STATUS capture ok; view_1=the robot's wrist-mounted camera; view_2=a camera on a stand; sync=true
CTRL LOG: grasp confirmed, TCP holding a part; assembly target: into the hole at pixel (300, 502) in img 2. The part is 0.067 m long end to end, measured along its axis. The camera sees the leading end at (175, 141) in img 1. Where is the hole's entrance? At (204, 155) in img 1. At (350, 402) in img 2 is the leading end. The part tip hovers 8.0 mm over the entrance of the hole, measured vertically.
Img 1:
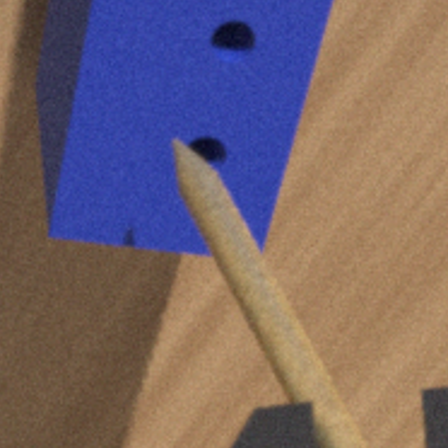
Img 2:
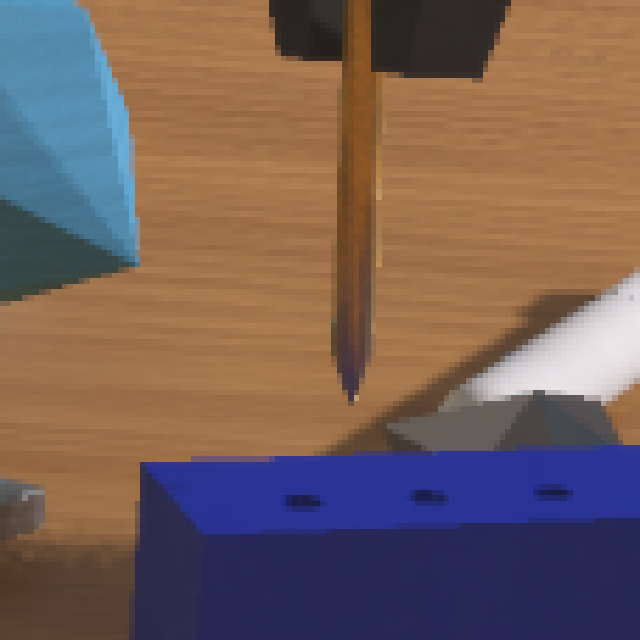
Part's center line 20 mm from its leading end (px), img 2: (357, 224)
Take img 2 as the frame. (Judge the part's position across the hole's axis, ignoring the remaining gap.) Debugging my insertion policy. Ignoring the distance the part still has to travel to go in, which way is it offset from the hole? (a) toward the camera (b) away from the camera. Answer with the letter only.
b
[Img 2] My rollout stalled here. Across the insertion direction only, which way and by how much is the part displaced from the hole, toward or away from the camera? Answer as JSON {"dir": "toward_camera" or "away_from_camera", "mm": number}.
{"dir": "away_from_camera", "mm": 6.6}
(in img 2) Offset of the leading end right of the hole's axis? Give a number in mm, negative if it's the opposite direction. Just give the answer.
4.0
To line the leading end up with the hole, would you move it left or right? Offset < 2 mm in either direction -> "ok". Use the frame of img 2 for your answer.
Left
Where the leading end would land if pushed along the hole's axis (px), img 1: (166, 96)
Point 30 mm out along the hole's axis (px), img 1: (242, 342)
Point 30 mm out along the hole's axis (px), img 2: (322, 190)
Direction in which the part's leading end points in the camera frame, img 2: [-0.11, 0.85, 0.52]
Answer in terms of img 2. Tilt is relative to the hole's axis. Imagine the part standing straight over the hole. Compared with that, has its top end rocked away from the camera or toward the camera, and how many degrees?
Toward the camera, 19 degrees.
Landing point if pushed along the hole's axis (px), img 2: (344, 483)
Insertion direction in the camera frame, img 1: [-0.09, -0.71, 0.69]
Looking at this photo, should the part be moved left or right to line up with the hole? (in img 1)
It should be moved right.
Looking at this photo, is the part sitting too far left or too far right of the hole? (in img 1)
It's sitting too far left.
